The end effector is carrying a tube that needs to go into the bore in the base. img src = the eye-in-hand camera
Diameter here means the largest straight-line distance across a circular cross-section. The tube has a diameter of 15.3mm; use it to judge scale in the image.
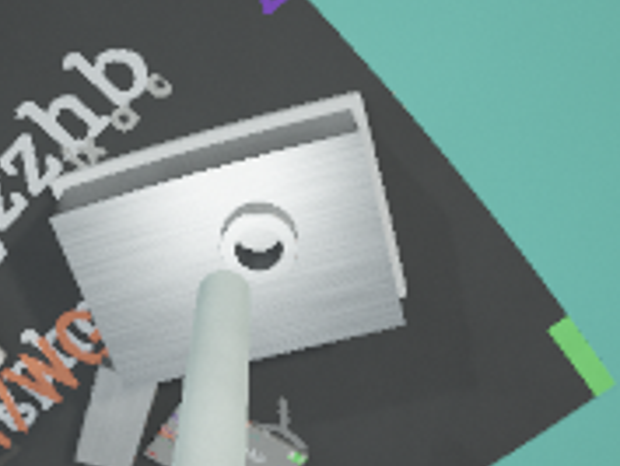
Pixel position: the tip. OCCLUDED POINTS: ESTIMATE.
(224, 294)

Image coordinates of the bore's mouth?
(259, 249)

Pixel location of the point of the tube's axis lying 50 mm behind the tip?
(215, 389)

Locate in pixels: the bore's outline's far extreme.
(258, 271)

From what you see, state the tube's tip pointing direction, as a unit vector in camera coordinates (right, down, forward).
[0.06, -0.58, 0.81]

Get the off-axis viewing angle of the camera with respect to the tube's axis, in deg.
27°

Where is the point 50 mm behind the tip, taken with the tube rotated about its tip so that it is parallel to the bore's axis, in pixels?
(218, 395)

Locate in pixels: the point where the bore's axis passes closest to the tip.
(259, 297)

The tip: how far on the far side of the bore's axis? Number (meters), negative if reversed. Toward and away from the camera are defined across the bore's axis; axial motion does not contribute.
-0.001

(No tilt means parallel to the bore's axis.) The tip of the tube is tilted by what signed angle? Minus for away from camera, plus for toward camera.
-2°

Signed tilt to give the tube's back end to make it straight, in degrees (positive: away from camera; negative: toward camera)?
+2°

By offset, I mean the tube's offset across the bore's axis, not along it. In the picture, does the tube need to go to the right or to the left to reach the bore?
It needs to go to the right.
